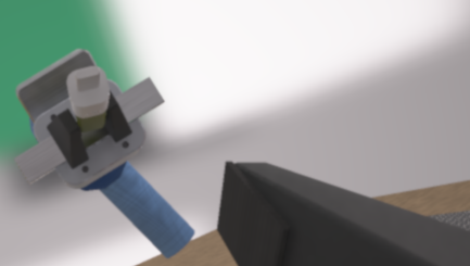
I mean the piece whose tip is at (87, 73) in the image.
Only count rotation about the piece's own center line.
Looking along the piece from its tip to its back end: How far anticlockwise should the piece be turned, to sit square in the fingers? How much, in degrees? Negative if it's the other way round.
17
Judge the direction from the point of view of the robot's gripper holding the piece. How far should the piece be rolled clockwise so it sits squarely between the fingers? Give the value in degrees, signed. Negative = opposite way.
17
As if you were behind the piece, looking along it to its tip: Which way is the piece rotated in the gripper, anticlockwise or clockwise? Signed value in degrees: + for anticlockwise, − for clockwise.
17
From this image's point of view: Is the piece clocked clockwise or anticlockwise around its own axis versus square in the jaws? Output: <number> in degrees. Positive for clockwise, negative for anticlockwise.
17
